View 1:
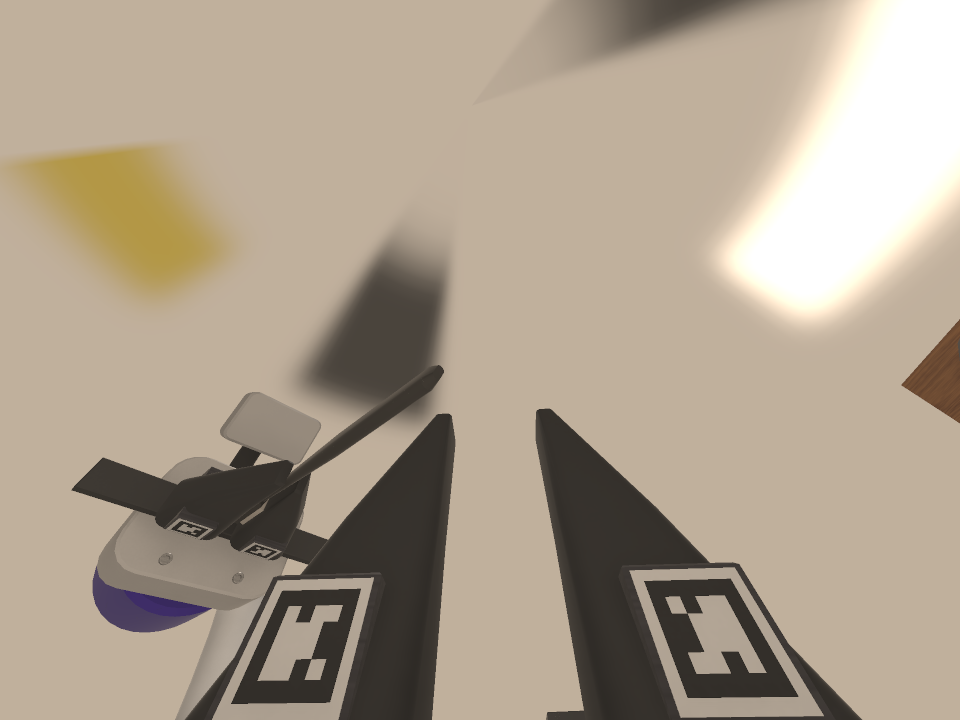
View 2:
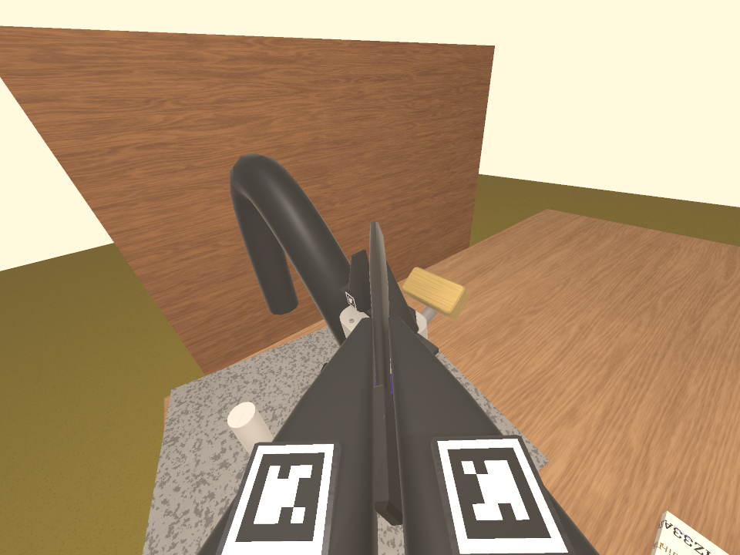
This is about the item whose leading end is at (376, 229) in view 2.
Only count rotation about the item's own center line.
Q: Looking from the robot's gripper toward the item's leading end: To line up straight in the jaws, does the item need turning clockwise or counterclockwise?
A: clockwise
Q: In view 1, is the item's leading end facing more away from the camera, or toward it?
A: toward
